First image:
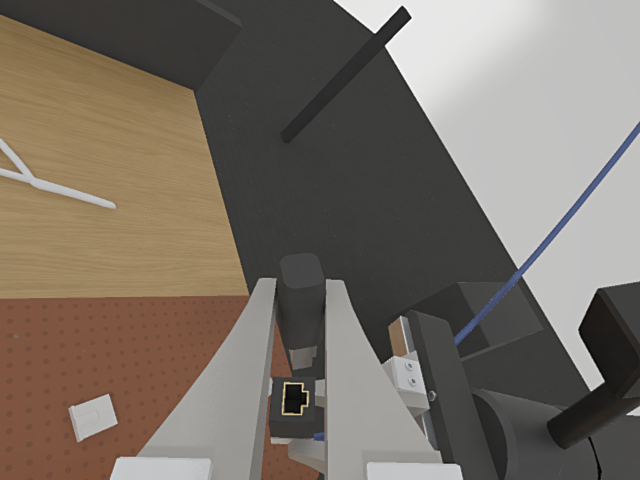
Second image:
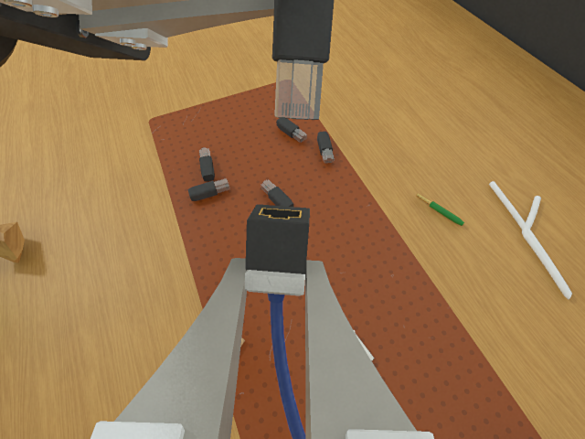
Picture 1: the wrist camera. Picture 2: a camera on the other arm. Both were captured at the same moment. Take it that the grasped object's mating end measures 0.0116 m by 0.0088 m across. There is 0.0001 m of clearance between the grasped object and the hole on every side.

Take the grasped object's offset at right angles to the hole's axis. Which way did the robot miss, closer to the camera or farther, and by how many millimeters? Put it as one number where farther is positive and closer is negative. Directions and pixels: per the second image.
-2.6 mm

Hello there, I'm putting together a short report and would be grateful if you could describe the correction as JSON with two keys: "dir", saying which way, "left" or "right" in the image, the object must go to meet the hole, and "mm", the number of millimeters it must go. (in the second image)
{"dir": "left", "mm": 3.0}

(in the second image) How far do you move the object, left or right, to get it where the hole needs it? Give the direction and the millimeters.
3.0 mm left
